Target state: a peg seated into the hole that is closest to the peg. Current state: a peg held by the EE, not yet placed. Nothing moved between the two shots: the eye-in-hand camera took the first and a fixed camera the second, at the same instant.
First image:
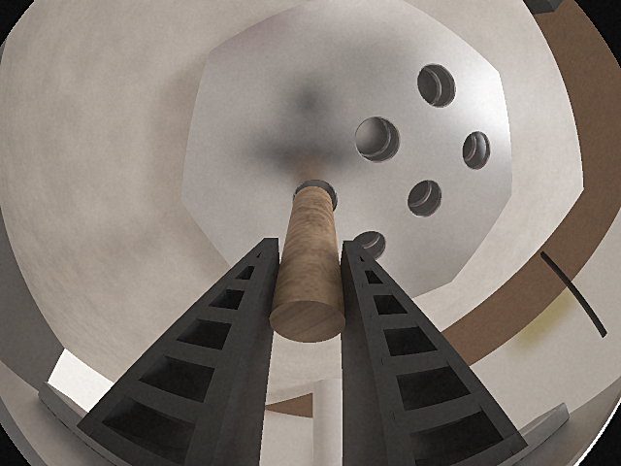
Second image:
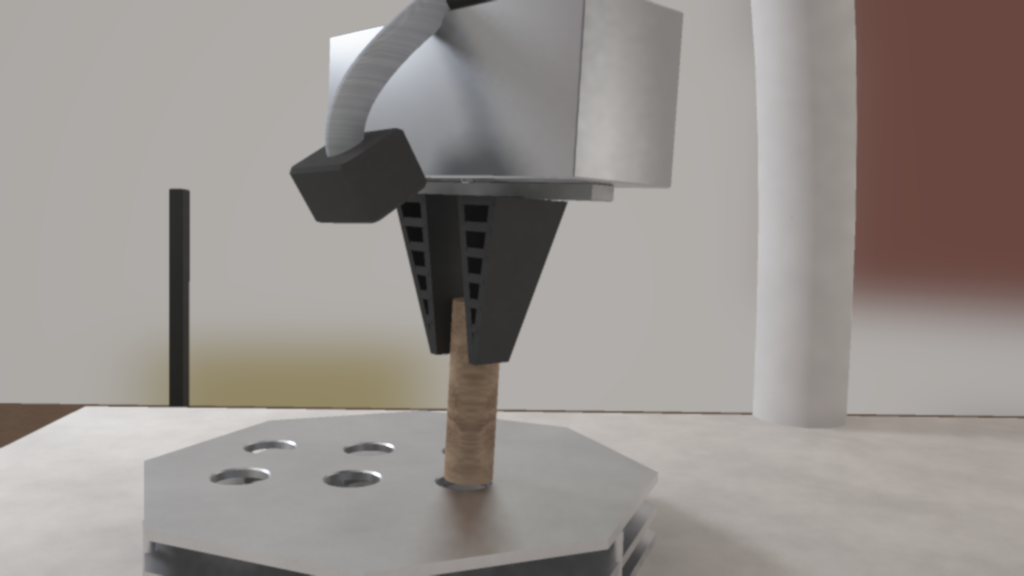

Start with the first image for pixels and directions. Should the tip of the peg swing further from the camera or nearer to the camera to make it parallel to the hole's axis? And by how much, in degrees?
0 degrees
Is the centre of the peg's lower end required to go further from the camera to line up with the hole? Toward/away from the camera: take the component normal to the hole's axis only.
No
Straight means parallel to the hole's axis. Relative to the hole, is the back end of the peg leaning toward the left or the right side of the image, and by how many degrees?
Toward the left side, 2 degrees
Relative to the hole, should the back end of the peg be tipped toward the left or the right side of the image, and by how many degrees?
Toward the right side, 2 degrees
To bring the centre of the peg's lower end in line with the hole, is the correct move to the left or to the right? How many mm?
1 mm right
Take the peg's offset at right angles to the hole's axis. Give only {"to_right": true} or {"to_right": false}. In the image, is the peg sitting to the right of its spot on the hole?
{"to_right": false}
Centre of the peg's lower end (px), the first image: [312, 204]
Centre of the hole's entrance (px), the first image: [315, 200]
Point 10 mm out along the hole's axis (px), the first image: [315, 208]
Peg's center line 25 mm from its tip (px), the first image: [311, 228]
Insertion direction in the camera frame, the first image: [0.01, -0.54, 0.84]
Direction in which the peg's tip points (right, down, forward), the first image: [0.05, -0.55, 0.84]
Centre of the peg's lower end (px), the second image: [468, 477]
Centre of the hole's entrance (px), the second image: [464, 480]
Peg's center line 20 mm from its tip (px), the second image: [470, 430]
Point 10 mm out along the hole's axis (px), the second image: [464, 457]
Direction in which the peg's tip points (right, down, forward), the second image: [-0.06, 0.99, 0.09]
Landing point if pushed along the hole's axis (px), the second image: [468, 481]
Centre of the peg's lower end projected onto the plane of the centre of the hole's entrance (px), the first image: [312, 202]
